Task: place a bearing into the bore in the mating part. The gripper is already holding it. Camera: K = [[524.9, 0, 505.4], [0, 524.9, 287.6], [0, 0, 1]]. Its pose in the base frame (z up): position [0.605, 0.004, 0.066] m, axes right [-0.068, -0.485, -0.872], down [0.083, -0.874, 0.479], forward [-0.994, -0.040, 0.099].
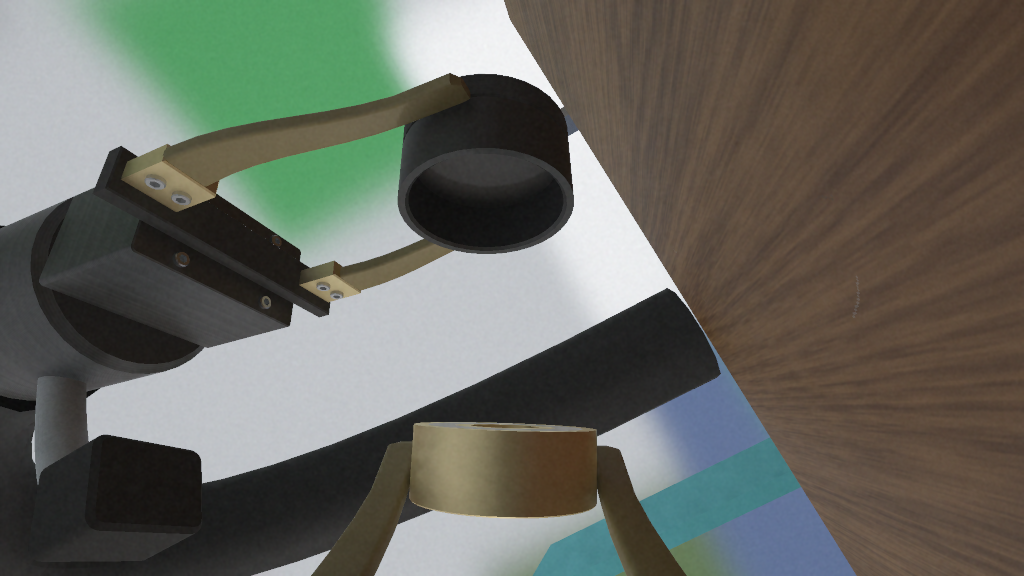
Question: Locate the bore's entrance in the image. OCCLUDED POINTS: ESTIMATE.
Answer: x=486, y=208
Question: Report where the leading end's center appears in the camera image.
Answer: x=505, y=426
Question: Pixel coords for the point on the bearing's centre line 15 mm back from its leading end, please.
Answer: x=503, y=494
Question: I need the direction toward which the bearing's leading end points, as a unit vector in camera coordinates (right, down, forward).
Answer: [0.03, -0.98, 0.21]
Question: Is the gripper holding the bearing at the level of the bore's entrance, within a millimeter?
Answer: No
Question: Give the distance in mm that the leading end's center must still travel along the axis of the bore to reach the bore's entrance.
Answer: 59.0 mm
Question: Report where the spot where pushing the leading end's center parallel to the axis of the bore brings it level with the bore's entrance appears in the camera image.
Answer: x=501, y=217
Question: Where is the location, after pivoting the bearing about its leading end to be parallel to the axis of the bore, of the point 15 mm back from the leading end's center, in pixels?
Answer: x=506, y=495
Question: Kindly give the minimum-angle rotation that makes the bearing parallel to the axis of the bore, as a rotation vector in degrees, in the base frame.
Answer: [4, 8, 12]
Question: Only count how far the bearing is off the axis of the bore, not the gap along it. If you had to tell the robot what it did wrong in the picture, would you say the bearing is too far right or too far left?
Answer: I'd say it's too far right.
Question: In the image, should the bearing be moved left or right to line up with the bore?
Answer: Left
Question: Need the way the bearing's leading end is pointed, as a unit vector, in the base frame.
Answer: [-0.30, 0.83, -0.47]
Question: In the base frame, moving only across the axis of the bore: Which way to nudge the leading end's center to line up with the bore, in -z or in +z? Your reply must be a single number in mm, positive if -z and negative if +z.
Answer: -2.4
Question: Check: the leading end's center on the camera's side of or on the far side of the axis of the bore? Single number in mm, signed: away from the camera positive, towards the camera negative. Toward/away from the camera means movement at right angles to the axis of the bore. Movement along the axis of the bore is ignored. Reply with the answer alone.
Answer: +4.0
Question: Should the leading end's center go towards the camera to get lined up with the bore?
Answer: Yes
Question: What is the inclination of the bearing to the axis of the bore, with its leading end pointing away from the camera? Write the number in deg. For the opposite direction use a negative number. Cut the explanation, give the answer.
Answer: -15.0
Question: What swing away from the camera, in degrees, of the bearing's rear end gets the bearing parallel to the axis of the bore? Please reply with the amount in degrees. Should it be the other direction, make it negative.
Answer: -15.0
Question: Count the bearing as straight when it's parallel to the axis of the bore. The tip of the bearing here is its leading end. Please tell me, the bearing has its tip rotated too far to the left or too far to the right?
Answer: Too far to the right.
